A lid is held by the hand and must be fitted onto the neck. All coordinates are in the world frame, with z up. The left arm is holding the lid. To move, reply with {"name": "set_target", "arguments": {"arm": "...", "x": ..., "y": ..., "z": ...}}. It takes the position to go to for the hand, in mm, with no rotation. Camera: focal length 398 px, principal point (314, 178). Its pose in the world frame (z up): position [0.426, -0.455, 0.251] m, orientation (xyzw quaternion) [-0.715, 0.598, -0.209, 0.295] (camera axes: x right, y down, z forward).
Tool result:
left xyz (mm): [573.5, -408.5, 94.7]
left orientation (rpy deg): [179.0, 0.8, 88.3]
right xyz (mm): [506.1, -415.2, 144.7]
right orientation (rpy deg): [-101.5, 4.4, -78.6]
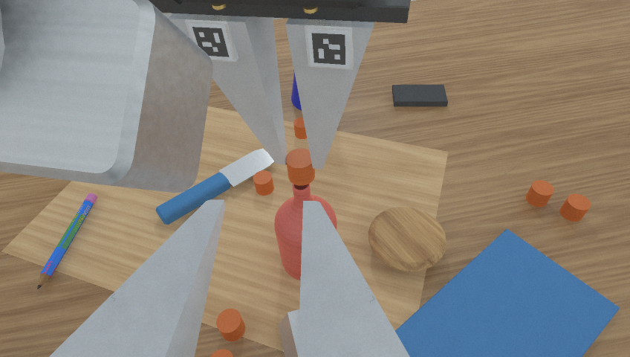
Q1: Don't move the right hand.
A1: {"name": "set_target", "arguments": {"arm": "right", "x": 506.1, "y": -415.2, "z": 144.7}}
